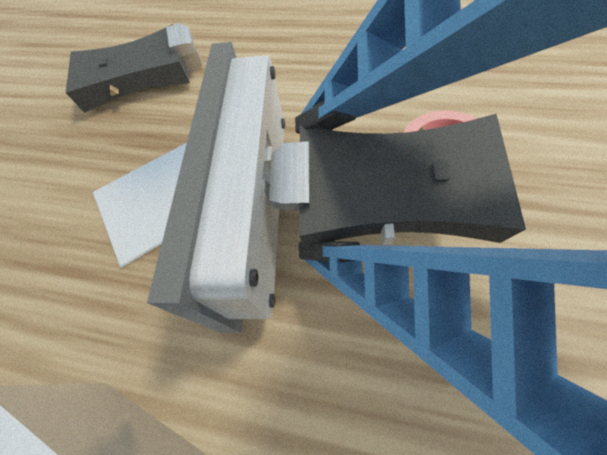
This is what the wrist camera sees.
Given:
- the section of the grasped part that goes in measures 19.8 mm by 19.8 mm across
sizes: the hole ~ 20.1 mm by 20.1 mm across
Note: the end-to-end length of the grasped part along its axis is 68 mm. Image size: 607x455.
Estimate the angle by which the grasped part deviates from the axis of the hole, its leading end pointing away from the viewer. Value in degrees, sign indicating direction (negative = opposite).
0.0
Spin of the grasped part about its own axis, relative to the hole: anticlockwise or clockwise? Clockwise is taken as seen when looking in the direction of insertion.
anticlockwise
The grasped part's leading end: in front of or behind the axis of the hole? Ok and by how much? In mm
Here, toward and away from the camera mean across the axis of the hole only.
6.8 mm in front
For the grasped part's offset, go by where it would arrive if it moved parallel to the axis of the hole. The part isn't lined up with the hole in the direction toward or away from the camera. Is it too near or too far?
Too near
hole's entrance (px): [271, 176]
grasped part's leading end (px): [275, 187]
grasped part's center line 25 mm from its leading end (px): [353, 184]
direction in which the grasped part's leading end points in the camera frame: [-1.00, 0.03, 0.09]
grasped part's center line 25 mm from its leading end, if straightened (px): [353, 184]
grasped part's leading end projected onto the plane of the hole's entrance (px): [268, 188]
